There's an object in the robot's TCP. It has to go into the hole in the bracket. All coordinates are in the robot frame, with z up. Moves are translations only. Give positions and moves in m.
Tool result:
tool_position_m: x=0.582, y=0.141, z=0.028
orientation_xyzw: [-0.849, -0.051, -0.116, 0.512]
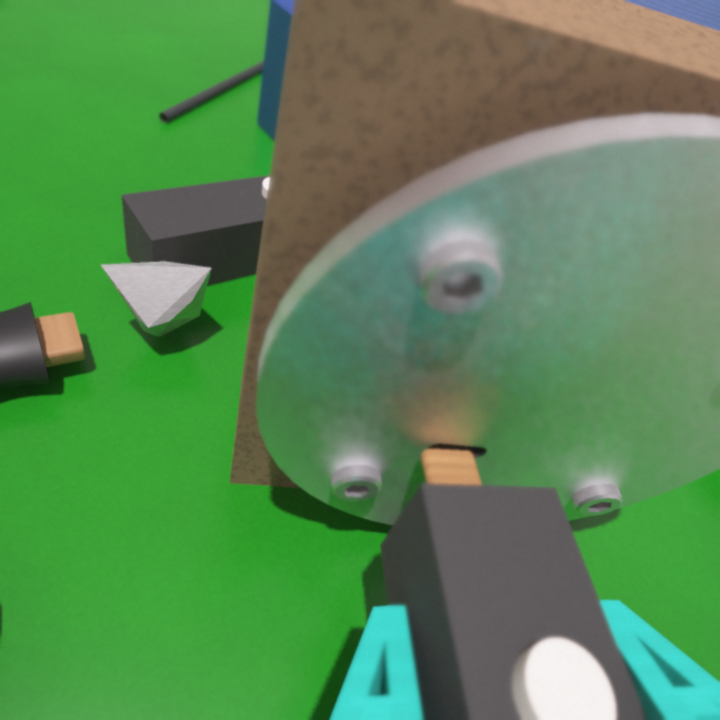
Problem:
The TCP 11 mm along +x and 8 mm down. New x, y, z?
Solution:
x=0.593, y=0.141, z=0.020
